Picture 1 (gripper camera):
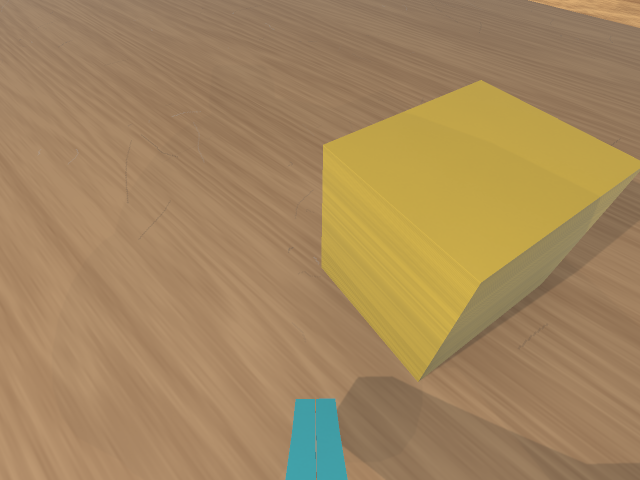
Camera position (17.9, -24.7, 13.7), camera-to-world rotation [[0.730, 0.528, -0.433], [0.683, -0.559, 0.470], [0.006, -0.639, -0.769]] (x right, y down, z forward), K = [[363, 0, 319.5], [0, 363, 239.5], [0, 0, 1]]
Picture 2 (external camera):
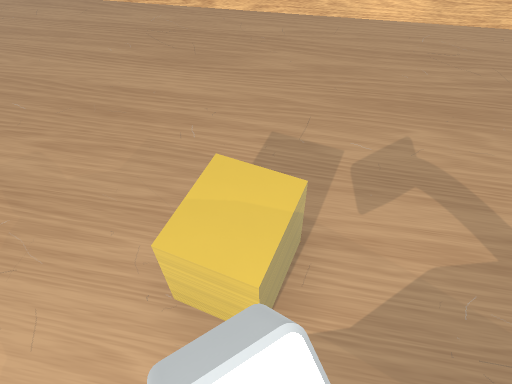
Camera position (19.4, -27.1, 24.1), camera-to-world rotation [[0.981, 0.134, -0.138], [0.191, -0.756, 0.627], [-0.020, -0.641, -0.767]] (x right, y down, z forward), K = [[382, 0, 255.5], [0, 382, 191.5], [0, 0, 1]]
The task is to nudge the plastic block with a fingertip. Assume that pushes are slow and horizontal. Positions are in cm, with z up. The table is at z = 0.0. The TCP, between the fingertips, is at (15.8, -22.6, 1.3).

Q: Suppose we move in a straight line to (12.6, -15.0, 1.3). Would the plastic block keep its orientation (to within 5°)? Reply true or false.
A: false

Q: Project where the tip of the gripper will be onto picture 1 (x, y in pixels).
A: (379, 232)

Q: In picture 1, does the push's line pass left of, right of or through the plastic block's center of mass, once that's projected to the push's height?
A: Left of it

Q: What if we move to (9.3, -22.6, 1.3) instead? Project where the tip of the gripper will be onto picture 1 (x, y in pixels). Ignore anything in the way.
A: (195, 294)
